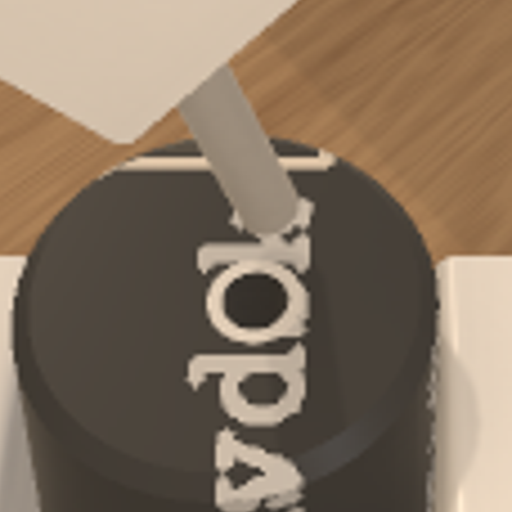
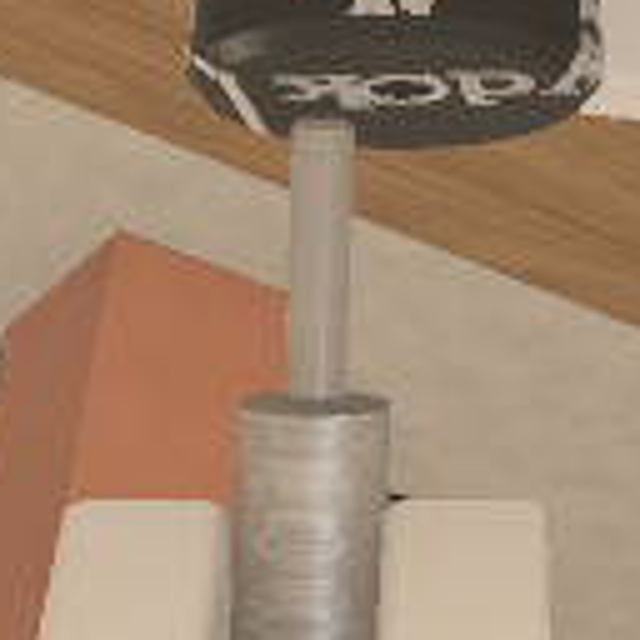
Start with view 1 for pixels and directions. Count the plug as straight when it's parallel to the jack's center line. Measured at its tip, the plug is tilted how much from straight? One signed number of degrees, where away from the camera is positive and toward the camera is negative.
-5°
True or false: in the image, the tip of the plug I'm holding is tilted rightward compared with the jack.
True
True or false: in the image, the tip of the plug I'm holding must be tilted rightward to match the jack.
False
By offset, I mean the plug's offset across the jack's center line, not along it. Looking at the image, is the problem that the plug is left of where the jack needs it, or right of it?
It's right of it.
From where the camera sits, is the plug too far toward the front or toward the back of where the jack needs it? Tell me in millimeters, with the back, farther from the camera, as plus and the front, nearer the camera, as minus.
+4.8 mm
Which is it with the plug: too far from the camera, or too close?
Too far from the camera, 4.8 mm.
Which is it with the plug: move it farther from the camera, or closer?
Move it closer to the camera, 4.8 mm.
